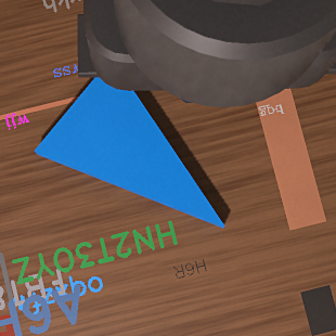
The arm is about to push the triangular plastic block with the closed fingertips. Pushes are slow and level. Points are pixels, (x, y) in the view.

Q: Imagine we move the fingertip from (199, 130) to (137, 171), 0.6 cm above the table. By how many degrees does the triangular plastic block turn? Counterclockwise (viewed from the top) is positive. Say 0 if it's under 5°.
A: -29
